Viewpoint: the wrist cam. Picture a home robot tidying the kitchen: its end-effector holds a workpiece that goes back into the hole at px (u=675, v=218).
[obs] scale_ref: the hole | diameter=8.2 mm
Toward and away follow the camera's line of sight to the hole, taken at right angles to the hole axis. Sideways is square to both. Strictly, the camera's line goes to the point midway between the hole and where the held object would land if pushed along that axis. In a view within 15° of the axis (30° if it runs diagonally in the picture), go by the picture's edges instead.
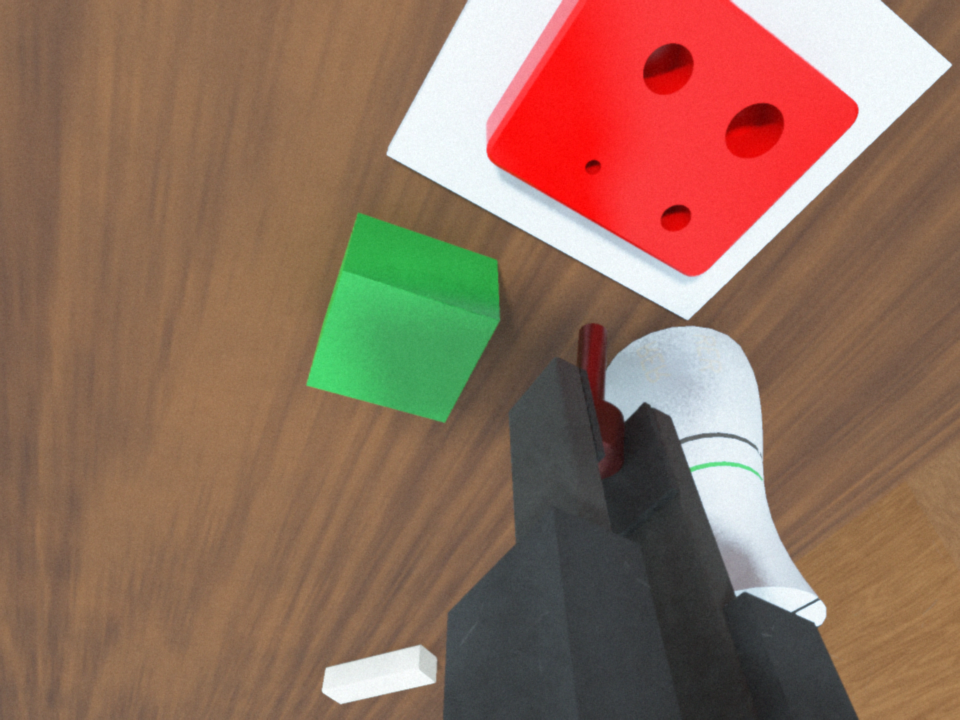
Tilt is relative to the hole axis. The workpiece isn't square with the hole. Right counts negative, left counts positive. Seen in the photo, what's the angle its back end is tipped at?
11°

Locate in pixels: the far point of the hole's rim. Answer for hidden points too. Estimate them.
(678, 230)

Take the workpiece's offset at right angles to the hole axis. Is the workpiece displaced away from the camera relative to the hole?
Yes

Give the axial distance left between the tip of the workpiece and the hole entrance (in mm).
14

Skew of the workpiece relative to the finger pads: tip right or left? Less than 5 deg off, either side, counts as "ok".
ok

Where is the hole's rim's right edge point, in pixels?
(691, 213)

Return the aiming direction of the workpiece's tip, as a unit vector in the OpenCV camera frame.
[0.15, -0.75, 0.65]

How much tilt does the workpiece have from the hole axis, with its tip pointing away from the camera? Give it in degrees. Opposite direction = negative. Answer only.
-4

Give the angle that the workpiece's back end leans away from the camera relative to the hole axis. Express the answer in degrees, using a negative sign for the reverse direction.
4

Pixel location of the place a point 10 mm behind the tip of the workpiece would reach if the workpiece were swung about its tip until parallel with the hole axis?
(598, 355)

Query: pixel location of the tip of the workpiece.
(593, 331)

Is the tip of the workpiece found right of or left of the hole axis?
left

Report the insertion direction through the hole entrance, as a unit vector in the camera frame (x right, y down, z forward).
[0.00, -0.66, 0.75]

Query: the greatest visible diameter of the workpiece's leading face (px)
24

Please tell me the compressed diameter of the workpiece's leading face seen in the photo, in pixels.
17

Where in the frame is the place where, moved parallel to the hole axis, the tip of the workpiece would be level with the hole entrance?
(586, 301)

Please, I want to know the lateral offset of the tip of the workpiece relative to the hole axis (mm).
34
